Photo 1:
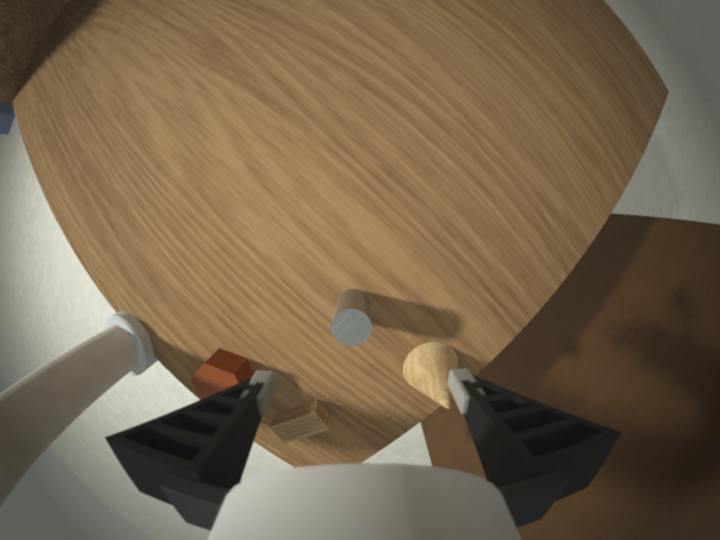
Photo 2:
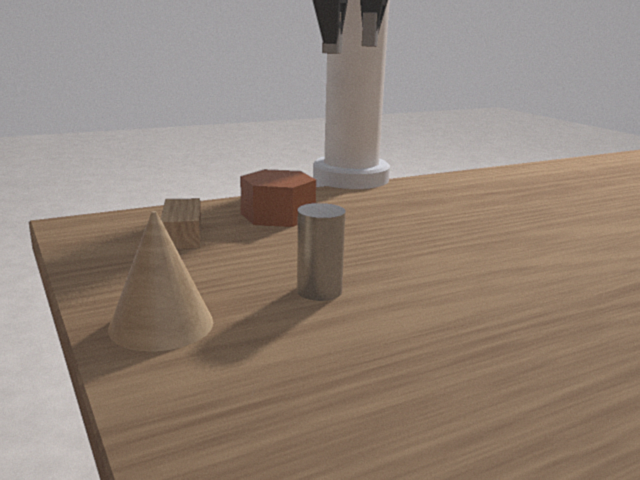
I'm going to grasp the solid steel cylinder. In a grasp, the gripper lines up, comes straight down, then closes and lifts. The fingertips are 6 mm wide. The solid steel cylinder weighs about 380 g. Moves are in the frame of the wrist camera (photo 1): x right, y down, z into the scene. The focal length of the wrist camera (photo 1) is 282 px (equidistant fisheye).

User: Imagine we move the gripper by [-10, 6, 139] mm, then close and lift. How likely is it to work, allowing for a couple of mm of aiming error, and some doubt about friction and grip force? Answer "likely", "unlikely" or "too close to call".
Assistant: too close to call

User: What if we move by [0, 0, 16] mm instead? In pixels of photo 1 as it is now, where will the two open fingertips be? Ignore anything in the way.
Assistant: [286, 367] and [438, 365]

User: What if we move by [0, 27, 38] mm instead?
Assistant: [298, 397] and [425, 396]

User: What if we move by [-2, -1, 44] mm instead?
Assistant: [294, 350] and [422, 349]

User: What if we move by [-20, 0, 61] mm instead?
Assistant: [274, 343] and [389, 344]
